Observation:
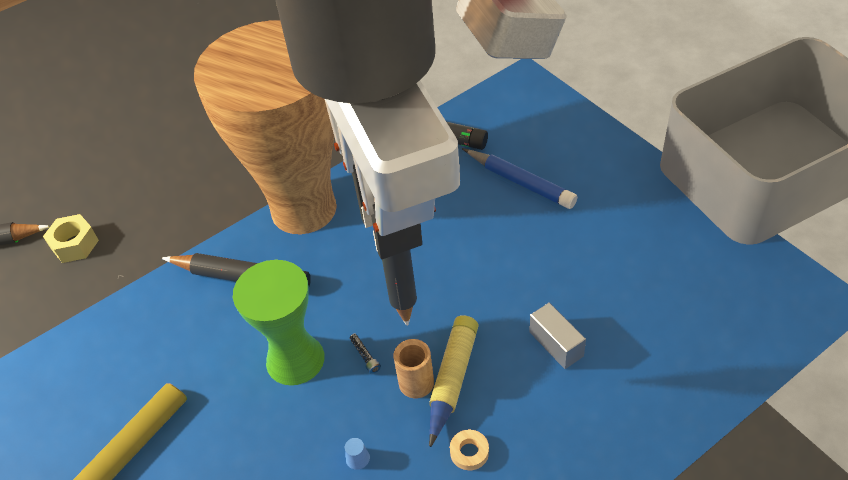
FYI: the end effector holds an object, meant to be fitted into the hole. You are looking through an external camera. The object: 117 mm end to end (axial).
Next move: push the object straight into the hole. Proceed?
Yes. It's lined up and straight, so guide it straight in.

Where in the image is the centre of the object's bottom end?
(407, 324)

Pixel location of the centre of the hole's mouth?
(411, 354)

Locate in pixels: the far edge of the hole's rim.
(410, 343)

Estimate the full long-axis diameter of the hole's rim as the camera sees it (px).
26 px

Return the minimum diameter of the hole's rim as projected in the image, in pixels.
22 px

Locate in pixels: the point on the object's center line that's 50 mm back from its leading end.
(399, 274)

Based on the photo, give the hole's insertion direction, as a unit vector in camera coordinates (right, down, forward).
[0.08, 0.63, 0.77]

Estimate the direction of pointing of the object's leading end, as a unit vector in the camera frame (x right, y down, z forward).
[0.07, 0.64, 0.77]

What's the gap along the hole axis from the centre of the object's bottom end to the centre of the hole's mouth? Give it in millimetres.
34 mm

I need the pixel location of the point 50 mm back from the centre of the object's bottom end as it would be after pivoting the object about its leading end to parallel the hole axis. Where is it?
(399, 275)

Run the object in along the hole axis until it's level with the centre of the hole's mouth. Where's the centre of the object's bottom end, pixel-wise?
(412, 354)

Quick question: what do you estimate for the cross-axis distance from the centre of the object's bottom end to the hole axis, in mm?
0 mm
